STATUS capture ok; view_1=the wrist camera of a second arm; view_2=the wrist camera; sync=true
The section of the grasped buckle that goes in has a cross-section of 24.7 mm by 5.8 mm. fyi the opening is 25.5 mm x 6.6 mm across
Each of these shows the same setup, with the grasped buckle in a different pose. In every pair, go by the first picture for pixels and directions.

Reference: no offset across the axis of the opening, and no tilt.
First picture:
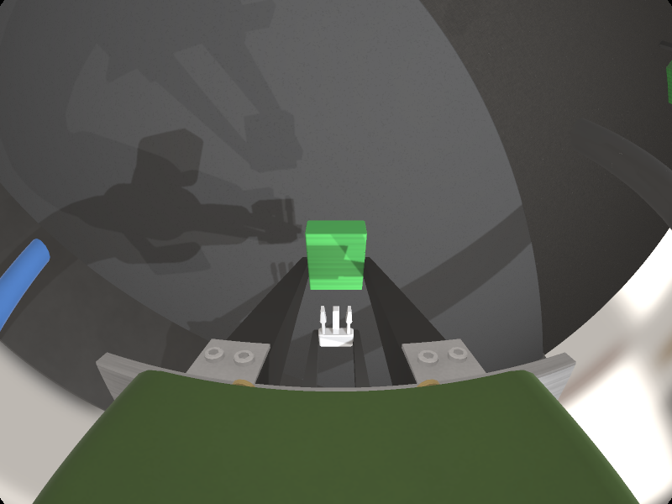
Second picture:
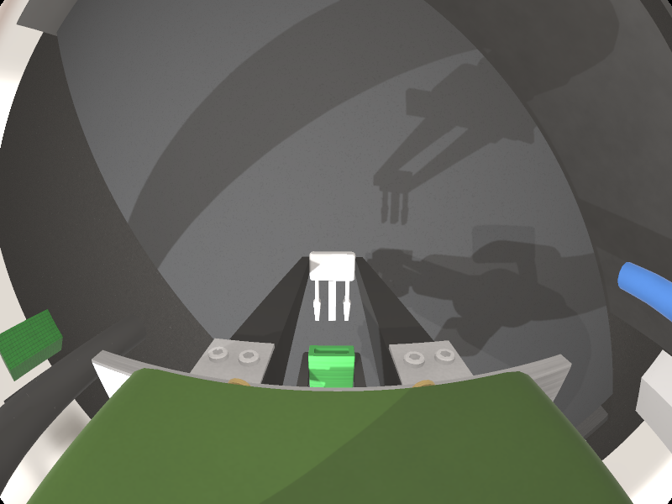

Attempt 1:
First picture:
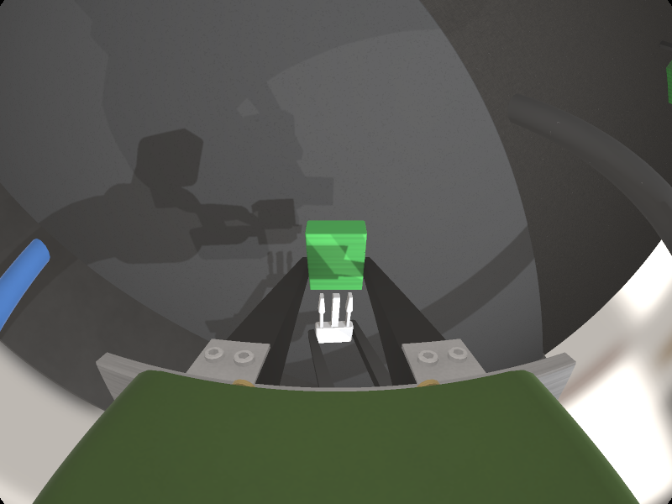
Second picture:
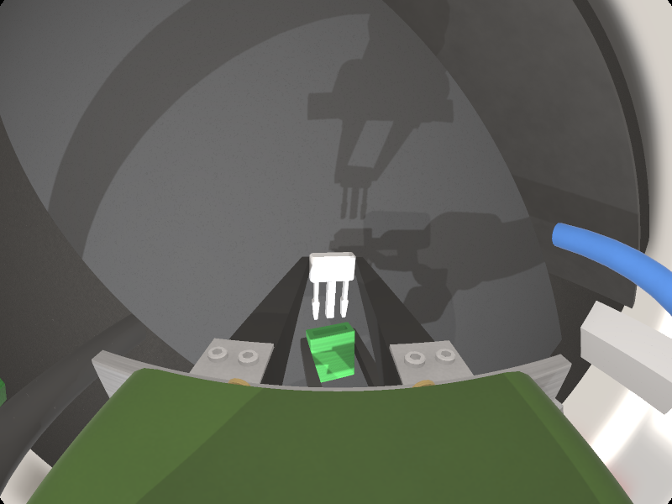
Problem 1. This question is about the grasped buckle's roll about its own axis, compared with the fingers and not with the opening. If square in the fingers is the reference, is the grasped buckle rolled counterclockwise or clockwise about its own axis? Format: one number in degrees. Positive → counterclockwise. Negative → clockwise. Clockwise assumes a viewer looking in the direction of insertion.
12.6

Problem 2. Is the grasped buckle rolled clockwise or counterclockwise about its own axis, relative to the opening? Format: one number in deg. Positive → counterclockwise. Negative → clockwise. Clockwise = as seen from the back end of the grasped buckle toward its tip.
-5.8

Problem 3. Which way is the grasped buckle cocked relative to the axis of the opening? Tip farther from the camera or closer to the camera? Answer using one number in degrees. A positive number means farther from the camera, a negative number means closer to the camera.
7.1

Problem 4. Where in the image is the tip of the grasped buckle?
[336, 295]

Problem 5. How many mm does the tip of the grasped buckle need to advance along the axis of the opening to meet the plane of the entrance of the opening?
12.3 mm
